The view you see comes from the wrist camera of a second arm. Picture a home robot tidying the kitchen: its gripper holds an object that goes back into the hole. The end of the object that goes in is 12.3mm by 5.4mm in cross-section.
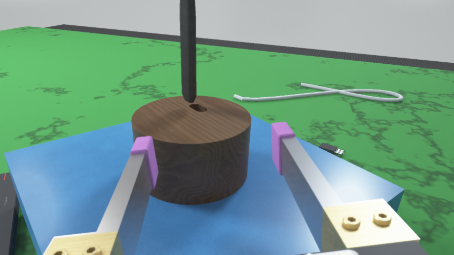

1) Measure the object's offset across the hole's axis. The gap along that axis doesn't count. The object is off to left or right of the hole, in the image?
Left
